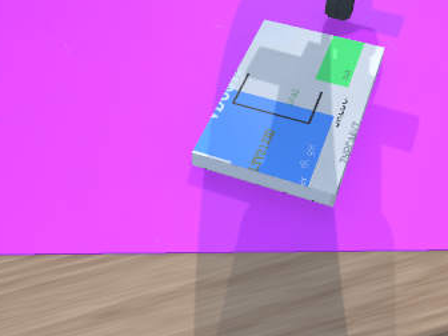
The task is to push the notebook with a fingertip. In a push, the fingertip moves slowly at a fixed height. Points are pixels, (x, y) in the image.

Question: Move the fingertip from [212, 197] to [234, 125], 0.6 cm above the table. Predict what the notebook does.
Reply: It slides, and turns clockwise by about 10° (seen from above).
